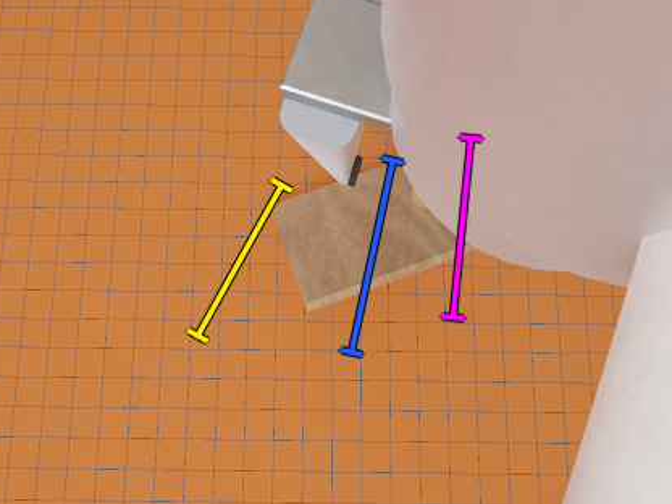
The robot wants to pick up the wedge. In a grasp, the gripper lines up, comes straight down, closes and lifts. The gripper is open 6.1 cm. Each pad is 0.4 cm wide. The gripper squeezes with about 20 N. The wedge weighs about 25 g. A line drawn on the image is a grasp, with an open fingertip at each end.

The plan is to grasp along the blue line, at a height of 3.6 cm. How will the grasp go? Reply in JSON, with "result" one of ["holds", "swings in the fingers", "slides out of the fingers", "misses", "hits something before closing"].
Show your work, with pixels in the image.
Open fingertips: (351, 352) and (392, 160)
Way in: clear.
Between the pads: nothing. They close 0.5 cm short of it.
Answer: {"result": "misses"}
